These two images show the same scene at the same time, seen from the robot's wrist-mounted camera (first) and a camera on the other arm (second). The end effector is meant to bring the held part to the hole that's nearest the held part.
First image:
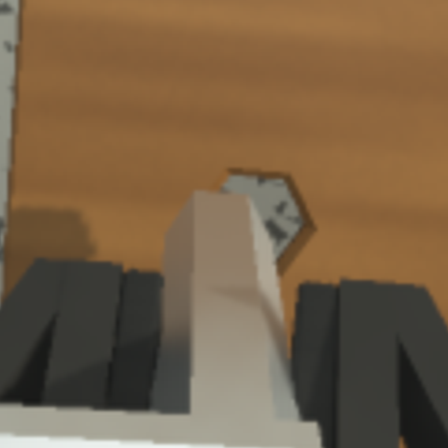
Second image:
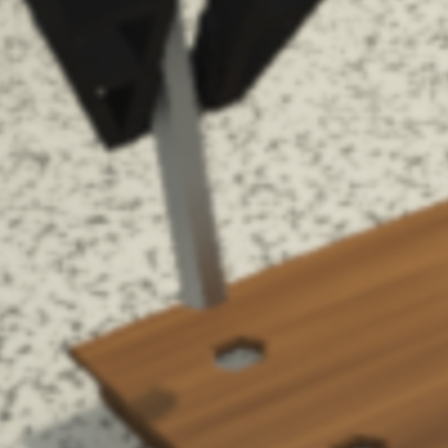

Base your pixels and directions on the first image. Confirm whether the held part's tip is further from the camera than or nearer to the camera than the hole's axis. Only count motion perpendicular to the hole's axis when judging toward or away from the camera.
nearer
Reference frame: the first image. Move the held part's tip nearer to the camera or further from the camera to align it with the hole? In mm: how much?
1.7 mm further
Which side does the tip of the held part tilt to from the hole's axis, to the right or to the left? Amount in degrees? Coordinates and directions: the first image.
2° left
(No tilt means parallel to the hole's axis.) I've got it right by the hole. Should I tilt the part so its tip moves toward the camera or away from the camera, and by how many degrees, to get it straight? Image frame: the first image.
Tip toward the camera, 5°
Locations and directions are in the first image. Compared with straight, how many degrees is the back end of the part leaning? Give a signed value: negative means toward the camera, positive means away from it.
-5°
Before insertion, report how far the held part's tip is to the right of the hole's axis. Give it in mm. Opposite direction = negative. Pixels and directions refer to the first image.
-2.2
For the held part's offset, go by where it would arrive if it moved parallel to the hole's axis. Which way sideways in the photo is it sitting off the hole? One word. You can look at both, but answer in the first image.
left
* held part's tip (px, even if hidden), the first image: (218, 235)
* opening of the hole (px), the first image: (252, 224)
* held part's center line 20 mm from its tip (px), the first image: (221, 327)
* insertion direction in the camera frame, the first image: [-0.02, -0.27, 0.96]
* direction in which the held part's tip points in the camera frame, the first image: [-0.05, -0.19, 0.98]
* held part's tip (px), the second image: (206, 301)
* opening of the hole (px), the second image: (237, 353)
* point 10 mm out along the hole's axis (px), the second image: (226, 286)
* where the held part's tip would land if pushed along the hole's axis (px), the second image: (216, 354)
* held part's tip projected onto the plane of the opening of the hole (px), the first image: (221, 197)
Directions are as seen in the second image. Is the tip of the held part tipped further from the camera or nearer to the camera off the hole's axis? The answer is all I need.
nearer
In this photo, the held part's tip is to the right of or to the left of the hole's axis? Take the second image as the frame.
left
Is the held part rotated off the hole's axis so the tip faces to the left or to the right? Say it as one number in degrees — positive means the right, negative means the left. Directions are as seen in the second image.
0
